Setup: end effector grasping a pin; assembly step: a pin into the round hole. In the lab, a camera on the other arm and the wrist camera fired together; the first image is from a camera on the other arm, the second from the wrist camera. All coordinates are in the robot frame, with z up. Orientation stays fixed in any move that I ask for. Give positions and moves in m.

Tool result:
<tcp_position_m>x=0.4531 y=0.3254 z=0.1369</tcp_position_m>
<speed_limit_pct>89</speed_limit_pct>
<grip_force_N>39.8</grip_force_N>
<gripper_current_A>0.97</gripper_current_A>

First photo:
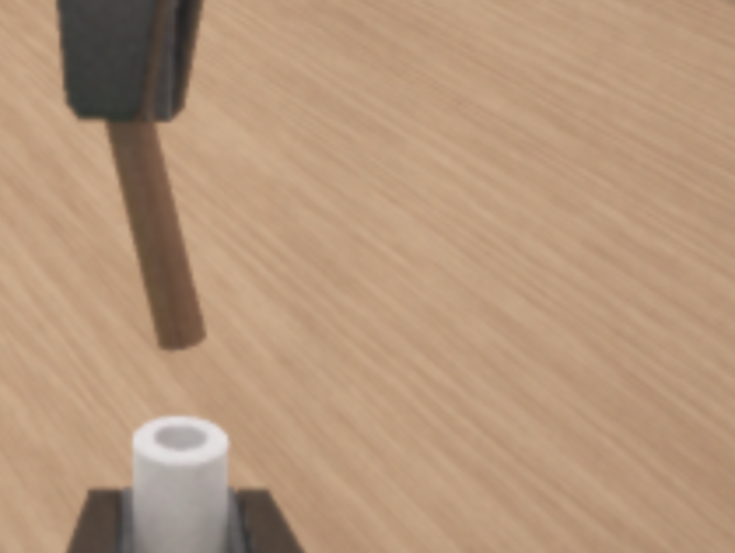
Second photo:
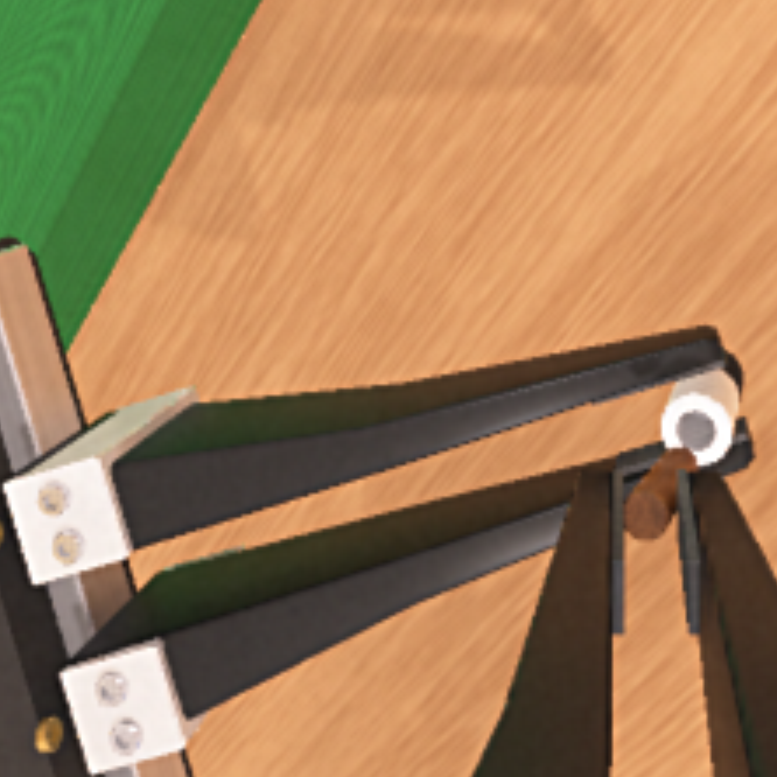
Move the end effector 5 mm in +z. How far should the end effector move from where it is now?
x=0.0000 y=0.0000 z=0.0050
